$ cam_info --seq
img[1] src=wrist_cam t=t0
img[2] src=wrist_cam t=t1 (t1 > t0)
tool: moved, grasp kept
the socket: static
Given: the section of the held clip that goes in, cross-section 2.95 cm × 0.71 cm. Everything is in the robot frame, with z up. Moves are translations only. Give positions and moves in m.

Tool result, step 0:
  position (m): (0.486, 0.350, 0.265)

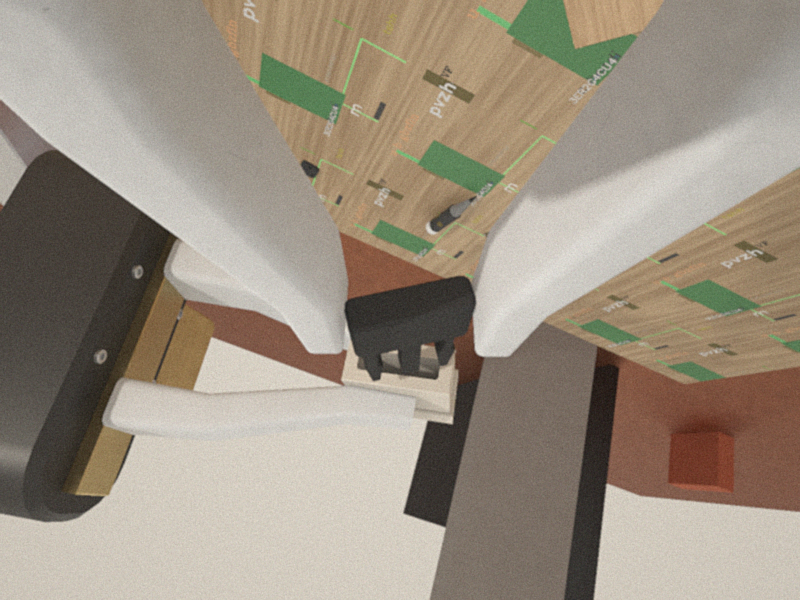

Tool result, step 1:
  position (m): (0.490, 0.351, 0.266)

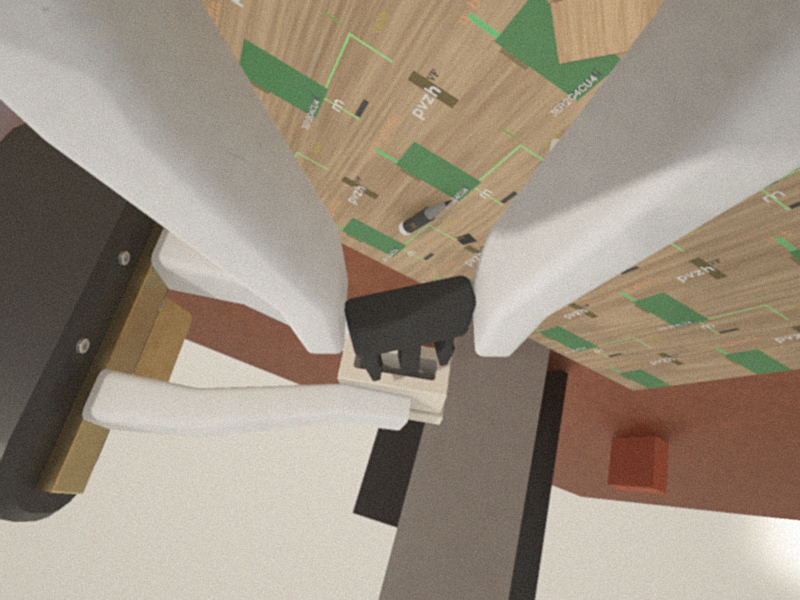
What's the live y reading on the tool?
0.351
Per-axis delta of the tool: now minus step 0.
(0.004, 0.001, 0.001)
